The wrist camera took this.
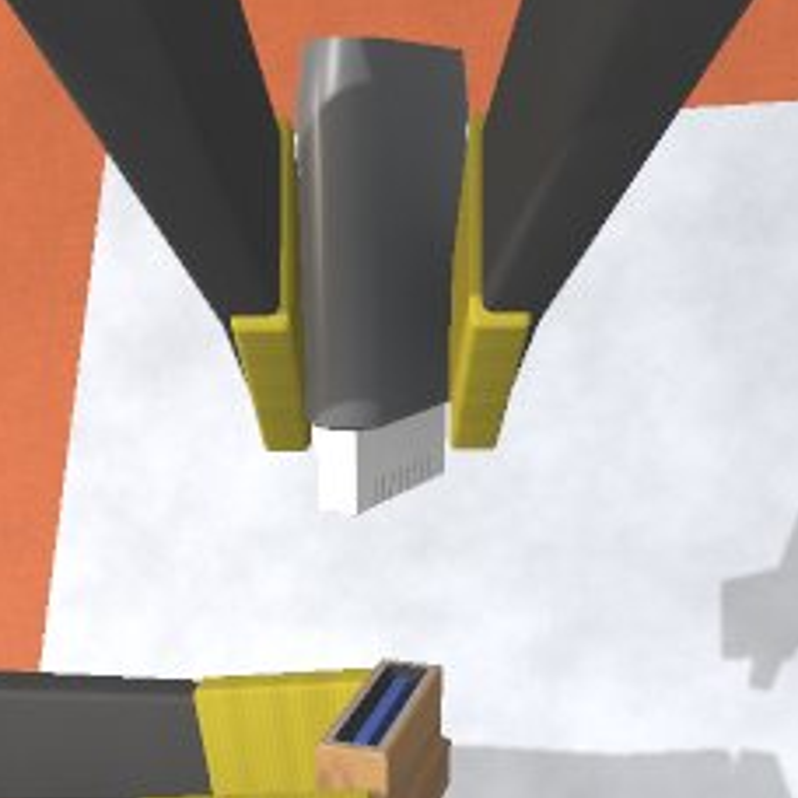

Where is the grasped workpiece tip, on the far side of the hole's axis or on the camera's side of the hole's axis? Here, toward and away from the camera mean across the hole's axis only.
far side

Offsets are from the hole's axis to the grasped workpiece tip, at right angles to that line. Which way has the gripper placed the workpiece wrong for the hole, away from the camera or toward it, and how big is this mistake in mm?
Away from the camera, 21.1 mm.

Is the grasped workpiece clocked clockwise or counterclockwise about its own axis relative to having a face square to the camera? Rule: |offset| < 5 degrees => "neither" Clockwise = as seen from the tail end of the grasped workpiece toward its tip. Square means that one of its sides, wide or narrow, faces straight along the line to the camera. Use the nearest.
clockwise

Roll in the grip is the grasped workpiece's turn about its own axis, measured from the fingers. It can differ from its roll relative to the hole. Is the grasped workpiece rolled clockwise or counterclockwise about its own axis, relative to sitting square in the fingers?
clockwise

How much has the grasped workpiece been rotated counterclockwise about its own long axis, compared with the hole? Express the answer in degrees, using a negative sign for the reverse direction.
-13

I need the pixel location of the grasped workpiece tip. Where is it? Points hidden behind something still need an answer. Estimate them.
(384, 490)

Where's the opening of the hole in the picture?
(383, 702)

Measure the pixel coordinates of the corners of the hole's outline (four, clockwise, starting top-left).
(388, 663), (429, 668), (377, 747), (331, 740)

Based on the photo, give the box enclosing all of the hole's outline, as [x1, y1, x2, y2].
[331, 663, 429, 747]

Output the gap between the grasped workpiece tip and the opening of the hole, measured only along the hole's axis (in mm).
25.0 mm

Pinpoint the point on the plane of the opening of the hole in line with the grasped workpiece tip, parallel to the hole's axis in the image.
(383, 644)
